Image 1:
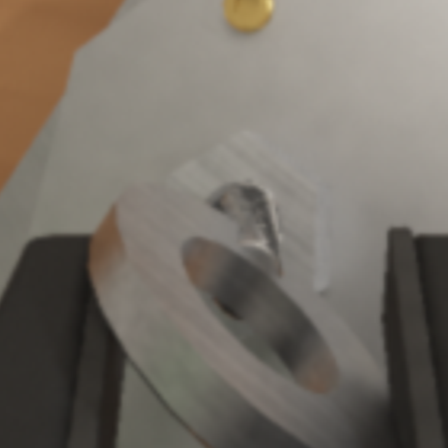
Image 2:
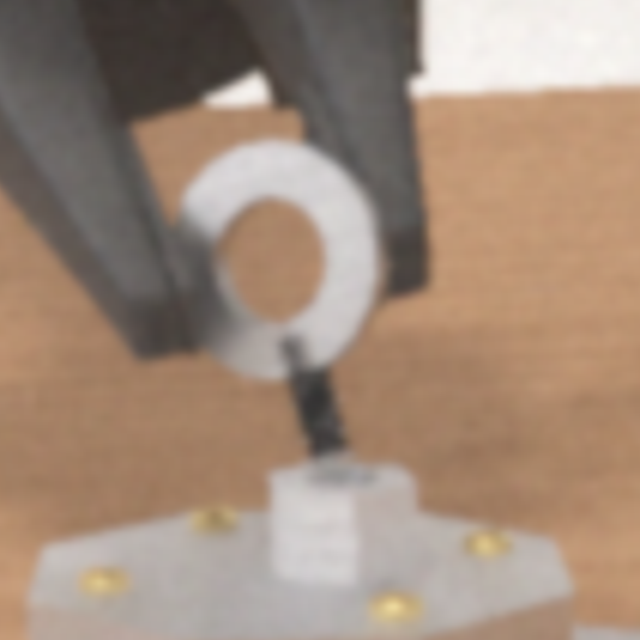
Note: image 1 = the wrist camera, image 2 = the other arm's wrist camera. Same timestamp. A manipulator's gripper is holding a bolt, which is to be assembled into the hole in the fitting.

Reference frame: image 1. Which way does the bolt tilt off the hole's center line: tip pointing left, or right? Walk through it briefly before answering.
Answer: Tip at (247, 214)
20 mm back along its center line: (245, 341)
If it were straight, that would be at (180, 218)
The difference has a component of 61.5 px right
At about 16.14 px/mm, that's 61.5 / 16.14 = 3.8 mm
Its rear end leans asin(3.8 / 20) = 11° that way, so its tip points left
Answer: left
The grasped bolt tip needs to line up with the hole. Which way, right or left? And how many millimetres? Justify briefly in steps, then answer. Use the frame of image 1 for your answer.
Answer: Tip at (247, 214), hole at (237, 232)
Gap along the axis ≈ 1.9 mm
Pushed straight in, it lands at (252, 214)
Its miss has a component of 15.2 px right
Scale that way ≈ 12.18 px/mm
Offset = 15.2 / 12.18 = 1.2 mm
Answer: left, 1.2 mm
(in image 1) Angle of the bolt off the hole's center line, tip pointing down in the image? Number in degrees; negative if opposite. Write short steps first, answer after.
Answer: Tip at (247, 214)
20 mm back along its center line: (245, 341)
If it were straight, that would be at (180, 218)
The difference has a component of 123.6 px down in the image
At about 20.04 px/mm, that's 123.6 / 20.04 = 6.2 mm
Its rear end leans asin(6.2 / 20) = 18° that way, so its tip points up in the image
Answer: -18
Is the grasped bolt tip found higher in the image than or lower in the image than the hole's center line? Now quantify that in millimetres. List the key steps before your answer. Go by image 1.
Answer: Tip at (247, 214), hole at (237, 232)
Gap along the axis ≈ 1.9 mm
Pushed straight in, it lands at (252, 214)
Its miss has a component of 18.6 px up in the image
Scale that way ≈ 14.68 px/mm
Offset = 18.6 / 14.68 = 1.3 mm
Answer: higher, 1.3 mm
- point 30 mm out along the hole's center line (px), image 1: (117, 248)
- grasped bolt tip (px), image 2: (331, 461)
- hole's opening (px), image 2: (341, 478)
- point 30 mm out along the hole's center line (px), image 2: (339, 149)
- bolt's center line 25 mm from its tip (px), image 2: (261, 198)
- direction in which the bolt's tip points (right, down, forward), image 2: [0.26, 0.97, 0.01]
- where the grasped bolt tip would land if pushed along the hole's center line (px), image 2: (331, 481)
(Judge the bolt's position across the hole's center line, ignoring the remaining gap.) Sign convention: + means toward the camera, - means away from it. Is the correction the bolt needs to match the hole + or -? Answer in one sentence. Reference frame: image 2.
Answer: The correction is -.
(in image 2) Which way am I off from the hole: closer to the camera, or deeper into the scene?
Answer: Closer to the camera.
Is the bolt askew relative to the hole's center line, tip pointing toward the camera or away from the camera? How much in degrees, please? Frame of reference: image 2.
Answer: toward, 16°
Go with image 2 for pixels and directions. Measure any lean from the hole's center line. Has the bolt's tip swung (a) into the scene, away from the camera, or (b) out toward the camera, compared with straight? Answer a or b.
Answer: b
